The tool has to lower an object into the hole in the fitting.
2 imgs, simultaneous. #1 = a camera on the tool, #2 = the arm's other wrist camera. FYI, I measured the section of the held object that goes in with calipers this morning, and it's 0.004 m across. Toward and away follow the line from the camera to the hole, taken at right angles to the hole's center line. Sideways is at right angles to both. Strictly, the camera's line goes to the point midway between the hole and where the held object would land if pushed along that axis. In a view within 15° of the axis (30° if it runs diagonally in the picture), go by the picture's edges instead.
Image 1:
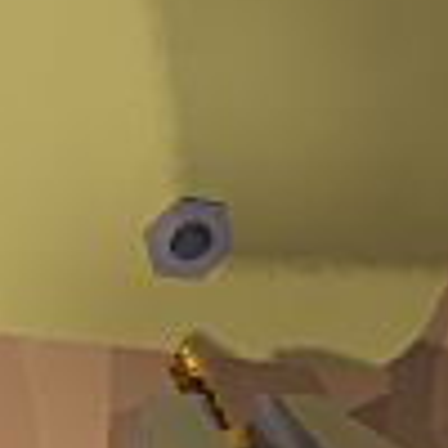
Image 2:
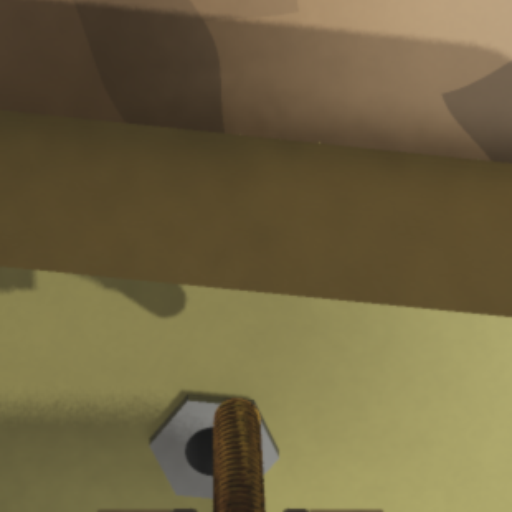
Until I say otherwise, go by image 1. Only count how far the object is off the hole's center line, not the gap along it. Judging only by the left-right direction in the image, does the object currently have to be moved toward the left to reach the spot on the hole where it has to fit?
No
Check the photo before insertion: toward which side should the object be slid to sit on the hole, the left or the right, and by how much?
The right, 7.9 mm
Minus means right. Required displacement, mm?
-7.9 mm
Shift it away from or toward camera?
Toward
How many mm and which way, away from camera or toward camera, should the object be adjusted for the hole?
7.6 mm toward the camera.
